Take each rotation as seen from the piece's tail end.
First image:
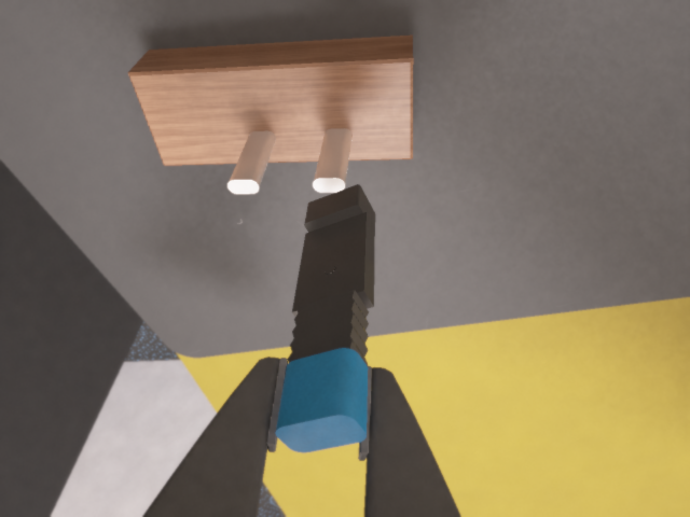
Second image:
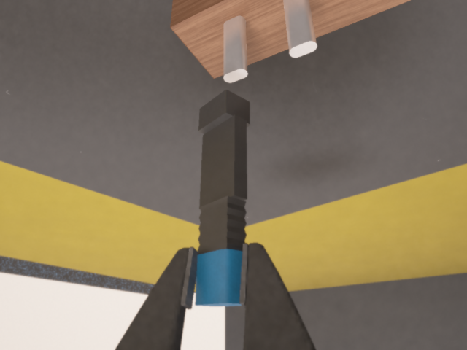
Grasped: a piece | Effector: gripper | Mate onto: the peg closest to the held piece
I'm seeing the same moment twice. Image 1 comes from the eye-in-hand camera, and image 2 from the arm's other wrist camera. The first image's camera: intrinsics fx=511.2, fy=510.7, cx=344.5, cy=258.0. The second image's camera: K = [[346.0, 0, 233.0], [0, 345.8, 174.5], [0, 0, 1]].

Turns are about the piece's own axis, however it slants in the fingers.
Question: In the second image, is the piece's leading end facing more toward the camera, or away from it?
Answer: Away

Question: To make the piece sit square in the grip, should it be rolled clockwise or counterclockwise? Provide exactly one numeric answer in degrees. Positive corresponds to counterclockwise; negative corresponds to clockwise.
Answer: -30.4

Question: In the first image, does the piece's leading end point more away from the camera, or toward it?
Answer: Away

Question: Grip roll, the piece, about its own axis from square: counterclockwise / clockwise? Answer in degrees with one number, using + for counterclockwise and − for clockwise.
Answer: +30.4
